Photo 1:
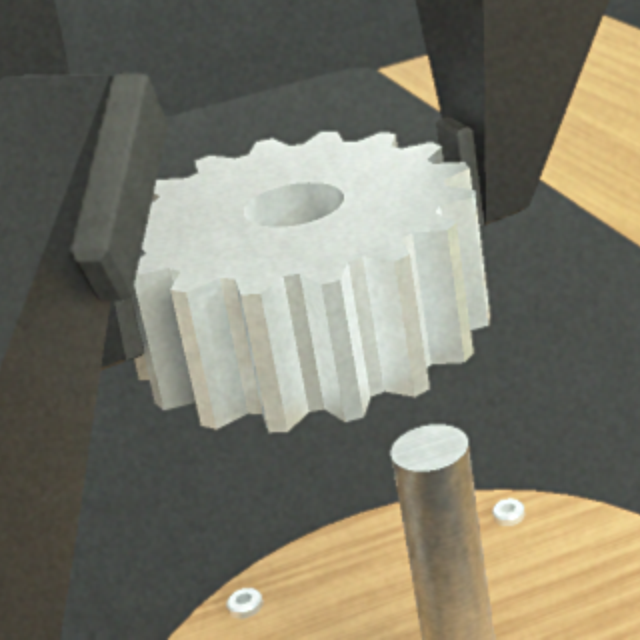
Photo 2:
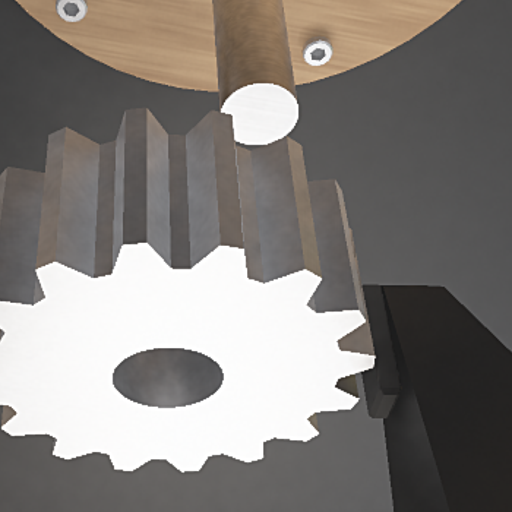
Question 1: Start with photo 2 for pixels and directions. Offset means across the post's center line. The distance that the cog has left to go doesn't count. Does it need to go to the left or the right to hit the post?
right
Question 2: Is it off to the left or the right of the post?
left
